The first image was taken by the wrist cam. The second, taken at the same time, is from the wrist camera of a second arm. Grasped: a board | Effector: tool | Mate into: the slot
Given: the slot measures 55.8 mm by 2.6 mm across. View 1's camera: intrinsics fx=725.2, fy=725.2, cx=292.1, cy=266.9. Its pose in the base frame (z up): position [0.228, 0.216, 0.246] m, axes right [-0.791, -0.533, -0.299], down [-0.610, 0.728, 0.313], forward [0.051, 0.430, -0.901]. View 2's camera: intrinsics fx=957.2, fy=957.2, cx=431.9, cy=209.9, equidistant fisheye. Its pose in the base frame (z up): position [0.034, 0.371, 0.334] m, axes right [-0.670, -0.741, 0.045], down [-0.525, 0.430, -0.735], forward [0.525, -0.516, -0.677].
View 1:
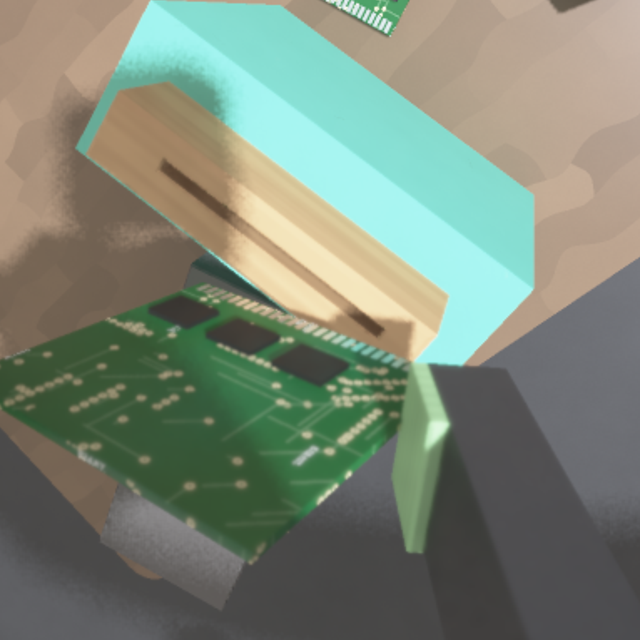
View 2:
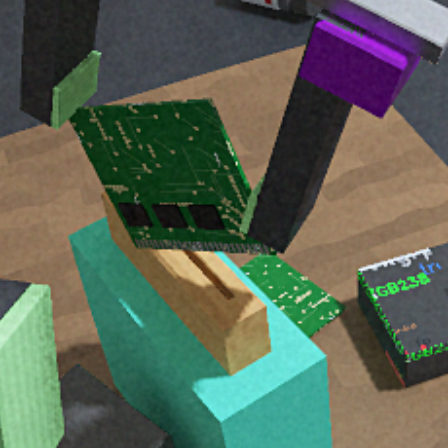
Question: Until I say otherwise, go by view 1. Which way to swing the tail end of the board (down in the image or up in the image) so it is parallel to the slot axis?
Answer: down
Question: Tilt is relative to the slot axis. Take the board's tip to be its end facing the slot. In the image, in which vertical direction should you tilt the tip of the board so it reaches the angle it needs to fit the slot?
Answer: Up
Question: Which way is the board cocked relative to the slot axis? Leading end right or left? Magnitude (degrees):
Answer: 18° right
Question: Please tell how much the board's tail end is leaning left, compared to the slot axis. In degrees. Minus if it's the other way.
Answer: 18
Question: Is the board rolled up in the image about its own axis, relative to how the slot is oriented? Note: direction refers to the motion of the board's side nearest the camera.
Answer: yes
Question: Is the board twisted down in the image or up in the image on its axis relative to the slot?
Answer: up
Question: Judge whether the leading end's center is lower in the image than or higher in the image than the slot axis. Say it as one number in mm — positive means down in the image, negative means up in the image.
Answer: 10
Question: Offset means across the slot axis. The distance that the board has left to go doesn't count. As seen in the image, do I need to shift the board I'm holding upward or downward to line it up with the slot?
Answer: upward
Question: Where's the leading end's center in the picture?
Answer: (314, 327)
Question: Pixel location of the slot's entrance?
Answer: (269, 249)
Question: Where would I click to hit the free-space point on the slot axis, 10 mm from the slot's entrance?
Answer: (252, 264)
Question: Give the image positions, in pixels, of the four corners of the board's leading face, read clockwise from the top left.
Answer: (206, 282), (448, 374), (446, 382), (206, 290)
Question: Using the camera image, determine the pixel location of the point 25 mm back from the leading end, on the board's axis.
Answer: (227, 376)
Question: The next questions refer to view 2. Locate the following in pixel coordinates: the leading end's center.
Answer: (203, 250)
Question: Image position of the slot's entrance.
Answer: (185, 247)
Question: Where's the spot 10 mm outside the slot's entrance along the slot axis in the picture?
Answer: (180, 225)
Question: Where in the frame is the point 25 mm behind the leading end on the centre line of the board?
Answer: (171, 185)
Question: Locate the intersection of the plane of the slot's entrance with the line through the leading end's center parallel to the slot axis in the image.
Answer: (208, 278)
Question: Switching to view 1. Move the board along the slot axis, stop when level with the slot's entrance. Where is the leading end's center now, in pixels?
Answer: (331, 303)
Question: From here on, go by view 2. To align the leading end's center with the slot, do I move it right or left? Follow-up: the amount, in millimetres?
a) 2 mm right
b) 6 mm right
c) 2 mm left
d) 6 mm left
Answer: d
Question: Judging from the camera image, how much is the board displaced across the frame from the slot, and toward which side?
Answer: 6 mm toward the right
